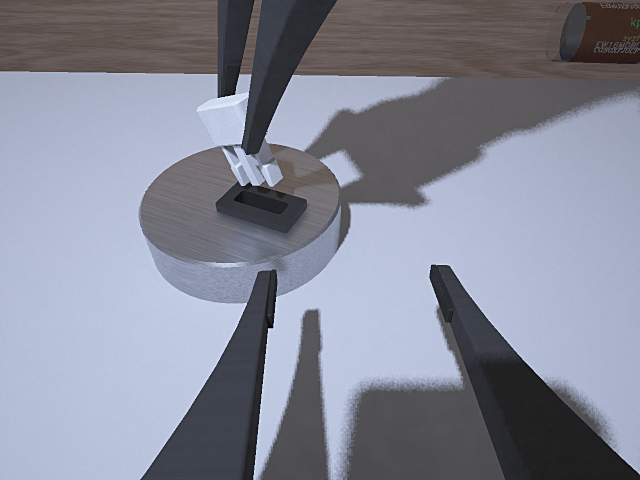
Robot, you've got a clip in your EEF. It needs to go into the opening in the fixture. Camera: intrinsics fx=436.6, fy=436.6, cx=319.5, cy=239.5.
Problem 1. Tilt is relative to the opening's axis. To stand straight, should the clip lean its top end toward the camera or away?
toward
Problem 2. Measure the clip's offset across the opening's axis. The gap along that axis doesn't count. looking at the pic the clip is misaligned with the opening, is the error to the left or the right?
to the right
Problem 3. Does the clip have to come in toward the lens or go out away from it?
in
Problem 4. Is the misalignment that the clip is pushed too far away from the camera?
Yes
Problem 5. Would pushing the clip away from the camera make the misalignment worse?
Yes
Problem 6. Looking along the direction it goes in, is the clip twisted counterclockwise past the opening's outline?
No.
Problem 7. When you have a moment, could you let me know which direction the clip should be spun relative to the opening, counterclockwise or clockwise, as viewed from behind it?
Counterclockwise
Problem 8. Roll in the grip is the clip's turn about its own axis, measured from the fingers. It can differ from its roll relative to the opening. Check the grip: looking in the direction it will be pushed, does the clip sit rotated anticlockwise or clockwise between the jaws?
It sits rotated anticlockwise between the jaws.
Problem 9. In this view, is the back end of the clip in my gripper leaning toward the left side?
Yes
